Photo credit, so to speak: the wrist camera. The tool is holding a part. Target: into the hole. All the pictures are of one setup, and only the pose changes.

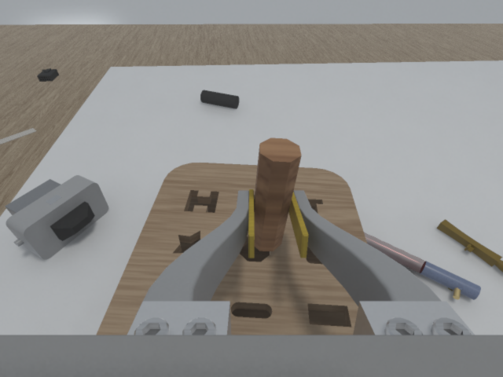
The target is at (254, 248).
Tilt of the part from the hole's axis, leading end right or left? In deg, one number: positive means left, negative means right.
3

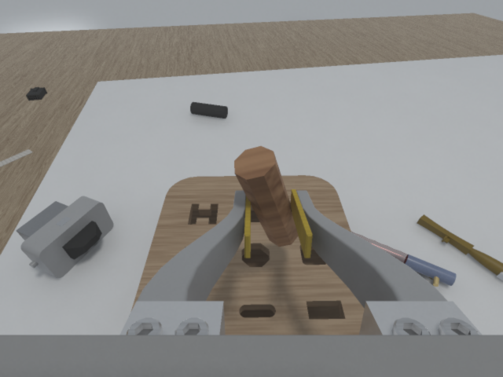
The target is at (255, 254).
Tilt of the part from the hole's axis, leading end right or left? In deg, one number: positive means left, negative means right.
-15
